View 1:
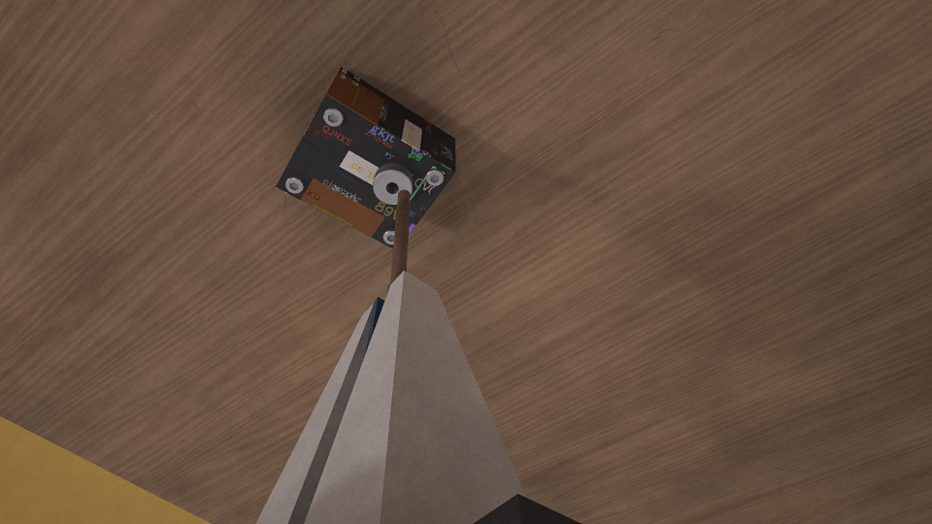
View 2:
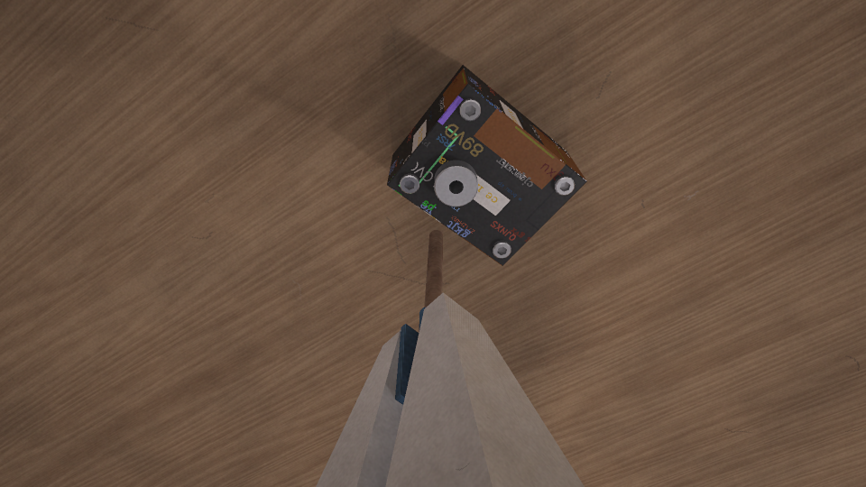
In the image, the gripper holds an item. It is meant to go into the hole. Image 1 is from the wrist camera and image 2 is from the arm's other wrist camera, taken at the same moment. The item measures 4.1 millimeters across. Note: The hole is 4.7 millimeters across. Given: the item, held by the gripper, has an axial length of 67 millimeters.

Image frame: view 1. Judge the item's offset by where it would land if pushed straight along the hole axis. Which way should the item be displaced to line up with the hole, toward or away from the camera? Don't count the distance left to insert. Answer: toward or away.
away

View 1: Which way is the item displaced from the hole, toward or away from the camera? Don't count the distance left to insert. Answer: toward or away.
toward

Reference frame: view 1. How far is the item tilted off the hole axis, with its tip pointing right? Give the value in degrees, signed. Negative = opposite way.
-2.3

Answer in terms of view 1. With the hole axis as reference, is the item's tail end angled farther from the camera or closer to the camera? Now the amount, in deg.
3.2 degrees farther

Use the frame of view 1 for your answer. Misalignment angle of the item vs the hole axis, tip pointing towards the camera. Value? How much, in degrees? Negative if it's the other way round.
3.2

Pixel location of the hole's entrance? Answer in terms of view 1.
(392, 188)

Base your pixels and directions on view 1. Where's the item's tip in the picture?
(404, 195)

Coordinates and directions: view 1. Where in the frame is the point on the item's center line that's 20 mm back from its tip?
(401, 231)

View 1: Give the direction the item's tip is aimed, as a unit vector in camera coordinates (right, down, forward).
[-0.05, -0.63, 0.77]

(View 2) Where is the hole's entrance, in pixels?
(456, 187)

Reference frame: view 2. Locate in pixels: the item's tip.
(436, 236)

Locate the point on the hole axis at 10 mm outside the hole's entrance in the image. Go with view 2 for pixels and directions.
(457, 200)

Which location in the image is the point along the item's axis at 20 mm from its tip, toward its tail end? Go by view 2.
(434, 268)

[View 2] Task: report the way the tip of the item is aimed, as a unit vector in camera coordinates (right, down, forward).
[0.02, -0.43, 0.90]

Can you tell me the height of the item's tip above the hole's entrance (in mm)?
19.2

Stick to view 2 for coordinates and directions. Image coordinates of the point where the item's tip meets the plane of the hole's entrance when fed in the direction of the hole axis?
(435, 208)

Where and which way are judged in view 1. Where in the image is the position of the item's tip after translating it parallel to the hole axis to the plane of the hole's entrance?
(408, 168)

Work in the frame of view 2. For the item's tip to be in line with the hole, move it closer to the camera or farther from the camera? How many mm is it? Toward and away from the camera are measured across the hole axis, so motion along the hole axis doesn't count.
7.0 mm closer

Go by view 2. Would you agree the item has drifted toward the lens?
No
